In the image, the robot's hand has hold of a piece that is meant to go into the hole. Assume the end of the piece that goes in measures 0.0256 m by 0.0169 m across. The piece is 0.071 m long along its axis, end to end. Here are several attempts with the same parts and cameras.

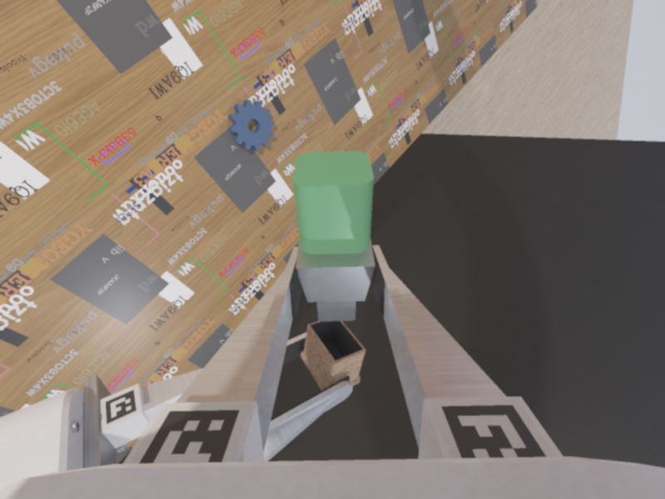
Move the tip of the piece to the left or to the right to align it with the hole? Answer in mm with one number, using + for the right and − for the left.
+3
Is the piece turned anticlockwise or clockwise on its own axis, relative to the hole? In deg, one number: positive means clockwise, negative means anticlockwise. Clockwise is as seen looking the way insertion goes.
+31
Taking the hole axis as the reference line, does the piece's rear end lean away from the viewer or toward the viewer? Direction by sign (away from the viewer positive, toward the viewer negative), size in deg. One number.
-8
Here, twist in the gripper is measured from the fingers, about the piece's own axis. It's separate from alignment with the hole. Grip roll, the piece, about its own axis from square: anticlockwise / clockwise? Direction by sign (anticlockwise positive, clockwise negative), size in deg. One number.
0
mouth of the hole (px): (335, 336)
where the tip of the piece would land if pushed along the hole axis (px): (330, 335)
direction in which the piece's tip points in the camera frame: [0.03, 0.79, 0.62]

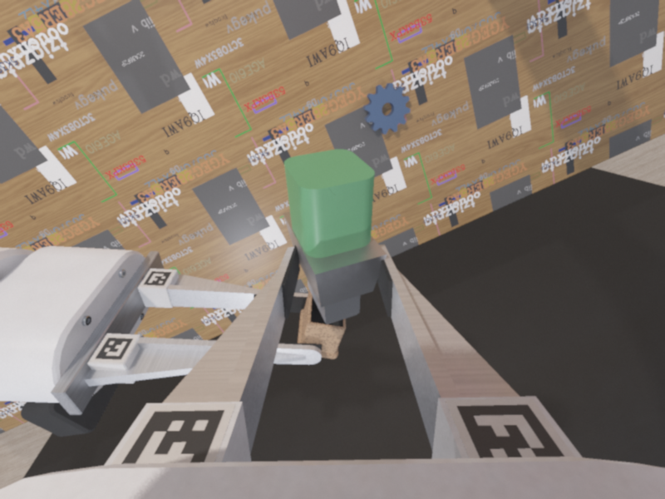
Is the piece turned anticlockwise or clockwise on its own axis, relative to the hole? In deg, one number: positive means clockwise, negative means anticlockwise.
-21
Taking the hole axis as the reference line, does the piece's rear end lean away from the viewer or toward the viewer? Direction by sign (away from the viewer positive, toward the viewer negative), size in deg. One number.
-4
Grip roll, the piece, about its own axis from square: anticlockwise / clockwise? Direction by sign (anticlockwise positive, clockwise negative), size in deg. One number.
+21
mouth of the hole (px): (327, 305)
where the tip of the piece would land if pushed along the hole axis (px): (327, 319)
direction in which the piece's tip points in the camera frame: [0.03, 0.79, 0.62]

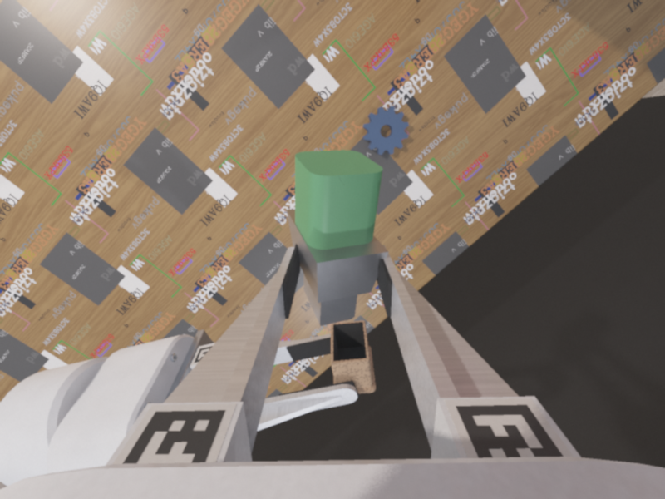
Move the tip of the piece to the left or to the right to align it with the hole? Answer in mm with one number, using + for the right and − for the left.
+8
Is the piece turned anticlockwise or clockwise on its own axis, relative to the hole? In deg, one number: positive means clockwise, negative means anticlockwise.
-21
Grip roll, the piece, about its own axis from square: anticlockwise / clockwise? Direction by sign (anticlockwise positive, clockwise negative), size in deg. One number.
+20
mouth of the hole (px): (348, 340)
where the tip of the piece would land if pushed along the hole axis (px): (335, 348)
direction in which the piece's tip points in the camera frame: [-0.06, 0.85, 0.53]

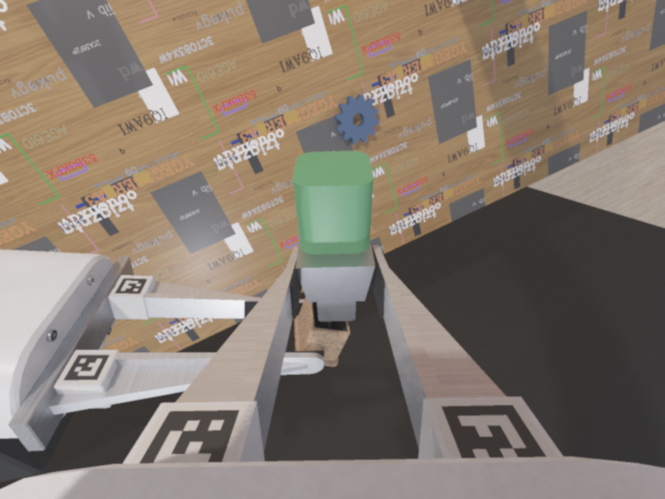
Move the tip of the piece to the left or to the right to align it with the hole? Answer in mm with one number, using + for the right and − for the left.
-2
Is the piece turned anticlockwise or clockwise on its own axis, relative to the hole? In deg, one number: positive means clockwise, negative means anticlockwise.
+7
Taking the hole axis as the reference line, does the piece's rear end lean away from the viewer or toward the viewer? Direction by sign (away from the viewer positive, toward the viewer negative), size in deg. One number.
-10
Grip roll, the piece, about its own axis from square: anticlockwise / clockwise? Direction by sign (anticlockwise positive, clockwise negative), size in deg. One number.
0
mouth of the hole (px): (328, 310)
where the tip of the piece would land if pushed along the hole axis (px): (330, 315)
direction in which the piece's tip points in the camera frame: [0.03, 0.79, 0.62]

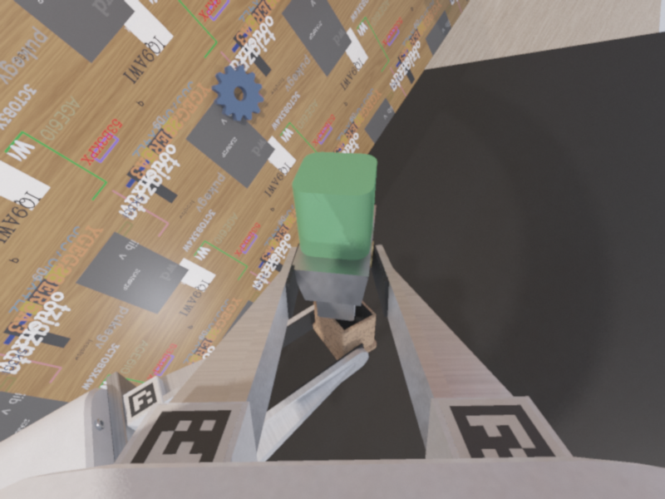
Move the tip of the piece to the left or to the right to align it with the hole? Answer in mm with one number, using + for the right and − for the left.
+2
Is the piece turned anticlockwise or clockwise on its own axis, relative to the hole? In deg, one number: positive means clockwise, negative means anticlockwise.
+42
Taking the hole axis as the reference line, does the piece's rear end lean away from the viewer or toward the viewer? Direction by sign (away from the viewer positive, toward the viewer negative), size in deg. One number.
-4
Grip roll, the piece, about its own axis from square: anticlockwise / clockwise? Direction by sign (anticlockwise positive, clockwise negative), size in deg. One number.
-10
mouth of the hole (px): (343, 305)
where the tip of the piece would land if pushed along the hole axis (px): (339, 304)
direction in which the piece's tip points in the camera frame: [0.03, 0.74, 0.67]

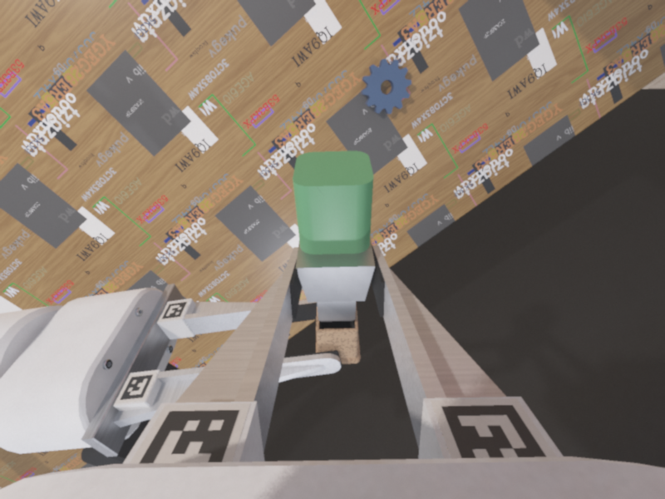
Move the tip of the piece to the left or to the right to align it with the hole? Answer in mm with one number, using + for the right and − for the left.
0
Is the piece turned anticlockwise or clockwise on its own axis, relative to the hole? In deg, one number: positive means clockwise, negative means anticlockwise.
0
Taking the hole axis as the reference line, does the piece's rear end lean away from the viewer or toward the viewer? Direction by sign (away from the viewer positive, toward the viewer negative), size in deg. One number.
0
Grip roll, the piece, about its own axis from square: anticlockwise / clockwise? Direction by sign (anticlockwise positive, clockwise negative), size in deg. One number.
0
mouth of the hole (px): (336, 307)
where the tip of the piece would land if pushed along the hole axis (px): (336, 307)
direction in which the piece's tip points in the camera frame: [0.03, 0.79, 0.62]

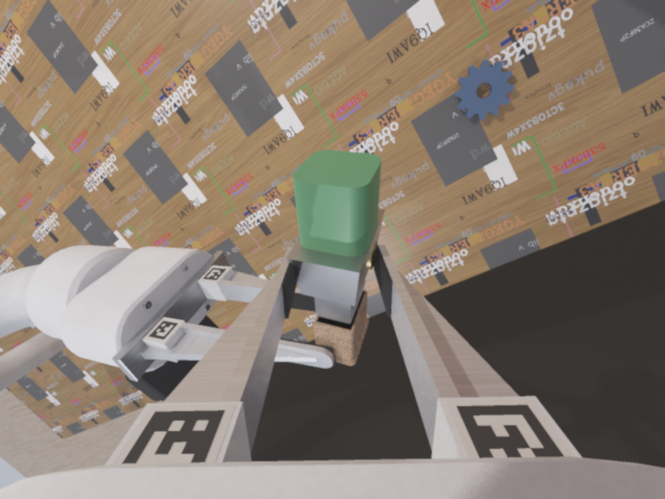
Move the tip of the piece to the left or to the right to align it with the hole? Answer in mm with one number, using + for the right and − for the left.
0
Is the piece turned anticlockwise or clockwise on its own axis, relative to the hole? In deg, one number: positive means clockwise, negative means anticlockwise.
0
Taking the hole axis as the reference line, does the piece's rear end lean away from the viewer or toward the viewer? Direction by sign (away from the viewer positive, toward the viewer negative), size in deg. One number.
0
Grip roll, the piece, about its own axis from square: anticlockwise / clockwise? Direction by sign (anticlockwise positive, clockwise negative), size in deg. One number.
-19
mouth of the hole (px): (341, 305)
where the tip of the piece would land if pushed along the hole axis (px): (341, 305)
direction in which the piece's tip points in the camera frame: [0.03, 0.79, 0.61]

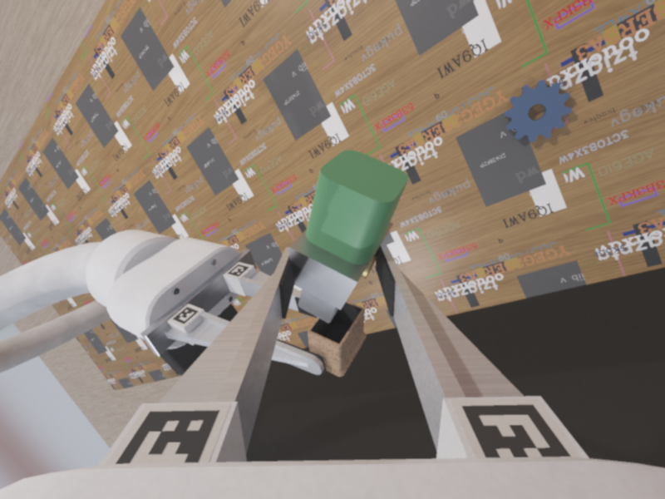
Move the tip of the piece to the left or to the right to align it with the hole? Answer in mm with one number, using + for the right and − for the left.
+6
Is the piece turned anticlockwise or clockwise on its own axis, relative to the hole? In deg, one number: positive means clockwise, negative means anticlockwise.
-4
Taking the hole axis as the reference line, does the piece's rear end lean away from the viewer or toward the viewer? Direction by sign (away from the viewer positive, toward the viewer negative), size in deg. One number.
-4
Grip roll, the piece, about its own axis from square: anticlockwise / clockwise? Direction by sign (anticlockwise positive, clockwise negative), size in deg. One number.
-26
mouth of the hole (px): (336, 319)
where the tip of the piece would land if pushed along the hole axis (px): (326, 321)
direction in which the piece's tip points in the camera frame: [-0.22, 0.73, 0.64]
